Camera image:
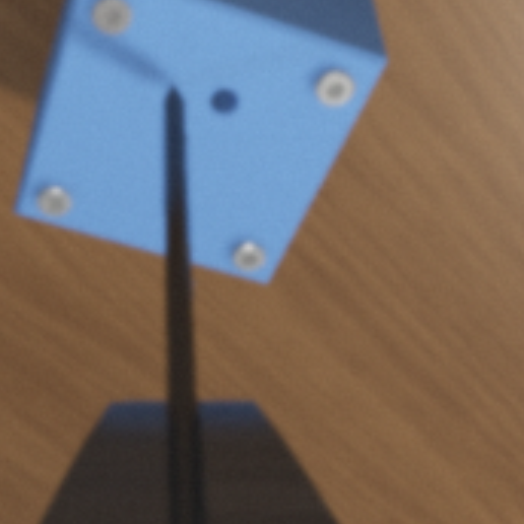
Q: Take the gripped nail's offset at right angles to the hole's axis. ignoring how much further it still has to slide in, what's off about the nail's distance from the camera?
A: it's too close

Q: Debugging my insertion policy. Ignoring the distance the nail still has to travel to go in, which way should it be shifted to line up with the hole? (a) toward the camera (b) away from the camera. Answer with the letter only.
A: b

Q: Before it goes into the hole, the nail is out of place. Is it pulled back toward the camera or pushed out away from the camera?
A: Pulled back

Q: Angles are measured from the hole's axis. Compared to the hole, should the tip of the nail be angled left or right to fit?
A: Right.

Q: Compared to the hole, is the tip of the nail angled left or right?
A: Left.

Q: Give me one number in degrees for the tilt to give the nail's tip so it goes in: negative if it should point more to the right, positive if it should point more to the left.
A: -2°

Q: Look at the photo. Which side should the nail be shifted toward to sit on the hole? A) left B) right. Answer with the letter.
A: B
